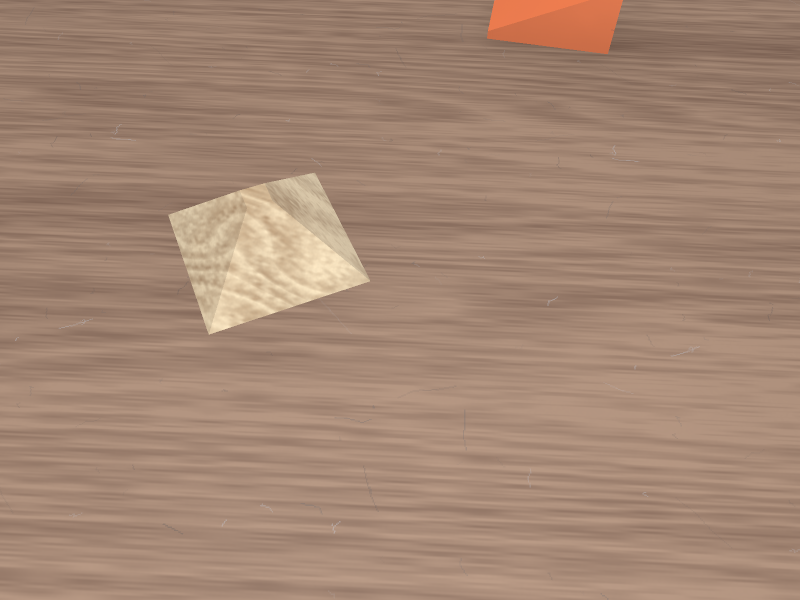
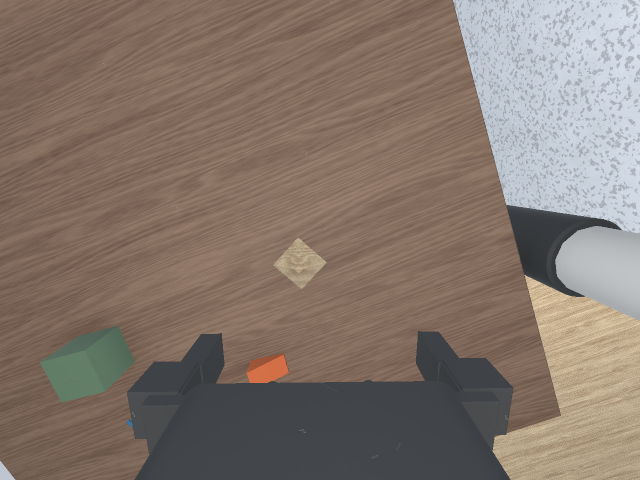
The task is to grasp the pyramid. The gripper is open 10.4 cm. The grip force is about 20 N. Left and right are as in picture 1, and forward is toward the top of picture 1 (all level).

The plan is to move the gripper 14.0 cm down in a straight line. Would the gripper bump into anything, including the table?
No
